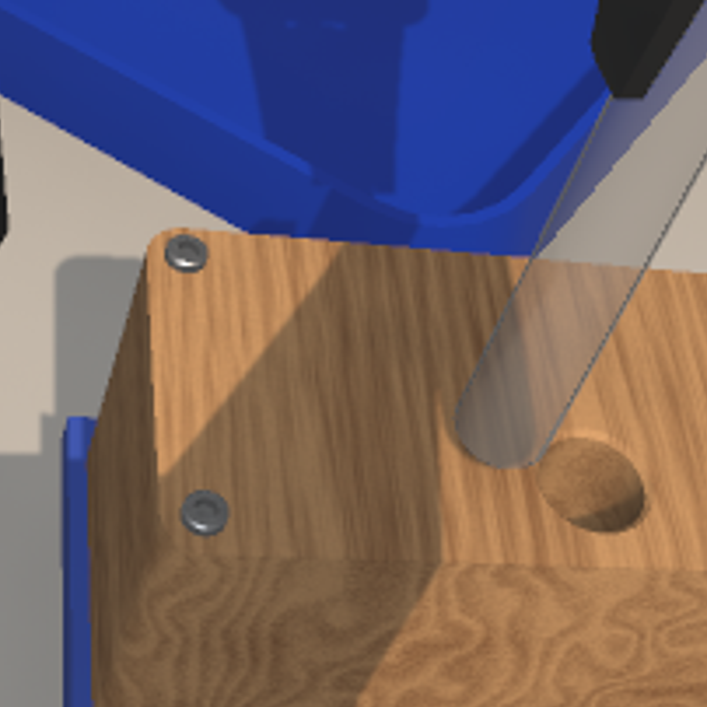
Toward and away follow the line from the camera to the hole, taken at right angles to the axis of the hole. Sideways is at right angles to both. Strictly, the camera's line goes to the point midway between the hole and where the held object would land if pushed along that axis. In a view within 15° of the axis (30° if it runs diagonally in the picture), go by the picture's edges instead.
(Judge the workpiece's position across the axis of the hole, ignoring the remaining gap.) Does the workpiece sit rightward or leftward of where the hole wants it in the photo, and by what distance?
Leftward, 14 mm
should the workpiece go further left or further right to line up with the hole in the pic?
further right
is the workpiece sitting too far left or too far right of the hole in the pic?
too far left
